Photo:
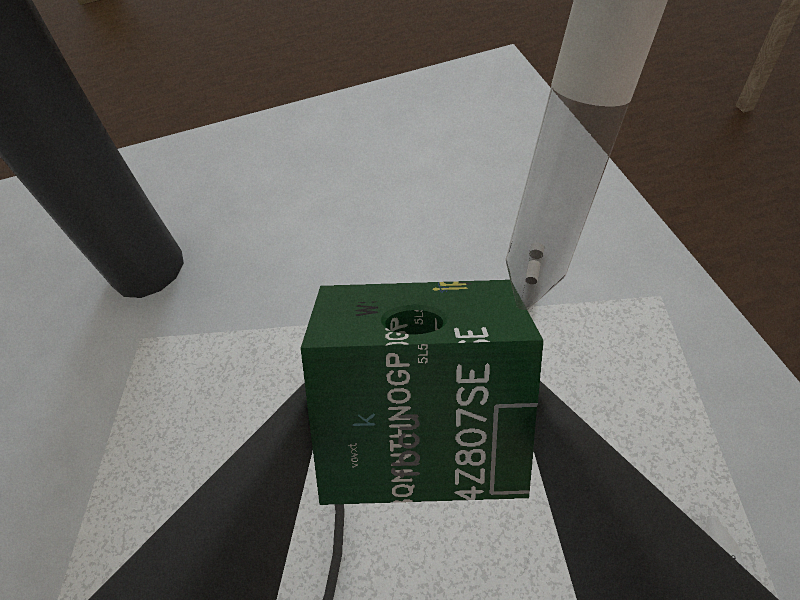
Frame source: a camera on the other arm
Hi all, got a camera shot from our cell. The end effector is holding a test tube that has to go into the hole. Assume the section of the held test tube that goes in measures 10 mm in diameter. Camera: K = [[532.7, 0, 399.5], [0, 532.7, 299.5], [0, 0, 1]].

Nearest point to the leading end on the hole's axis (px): [413, 271]
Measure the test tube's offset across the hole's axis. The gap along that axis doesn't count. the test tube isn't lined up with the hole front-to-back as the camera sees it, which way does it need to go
back, away from the camera
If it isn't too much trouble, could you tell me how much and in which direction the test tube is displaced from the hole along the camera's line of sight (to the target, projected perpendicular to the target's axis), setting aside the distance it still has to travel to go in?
15 mm toward the camera
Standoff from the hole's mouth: 11 mm
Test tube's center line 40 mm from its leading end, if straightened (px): [541, 52]
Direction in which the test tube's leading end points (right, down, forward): [-0.08, 0.75, 0.66]
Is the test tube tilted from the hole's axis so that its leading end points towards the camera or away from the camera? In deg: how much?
Away, 16°
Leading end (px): [523, 305]
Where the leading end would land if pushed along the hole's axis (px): [519, 358]
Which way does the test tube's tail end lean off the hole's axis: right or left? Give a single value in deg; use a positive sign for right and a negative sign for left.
+8
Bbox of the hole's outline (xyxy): [385, 306, 443, 332]
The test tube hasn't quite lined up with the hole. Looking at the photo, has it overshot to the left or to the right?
It has overshot to the right.
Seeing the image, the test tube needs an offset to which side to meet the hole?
The left
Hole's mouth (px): [414, 318]
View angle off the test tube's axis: 51°
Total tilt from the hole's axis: 18°
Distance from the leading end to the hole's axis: 26 mm
